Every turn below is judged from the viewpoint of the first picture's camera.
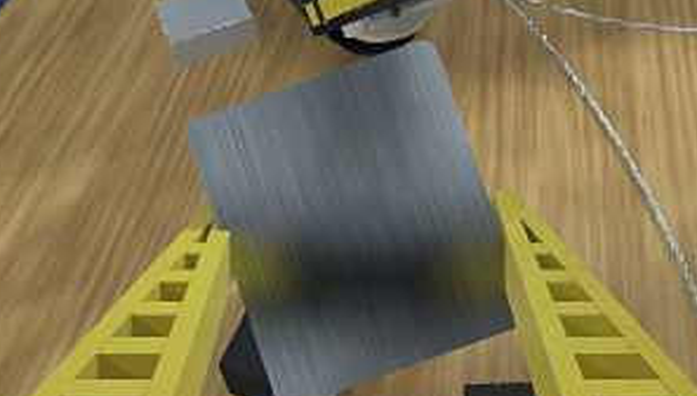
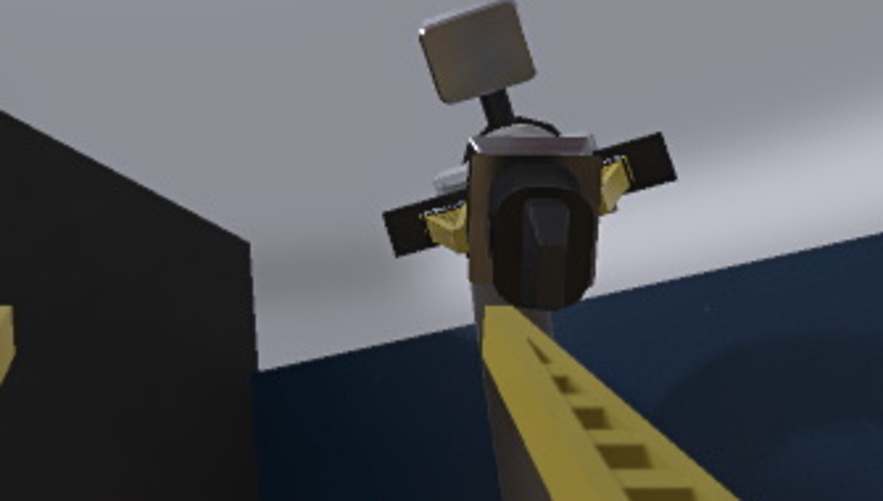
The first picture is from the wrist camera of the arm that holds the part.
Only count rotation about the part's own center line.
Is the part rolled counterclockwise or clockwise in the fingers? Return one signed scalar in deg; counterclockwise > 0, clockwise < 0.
19
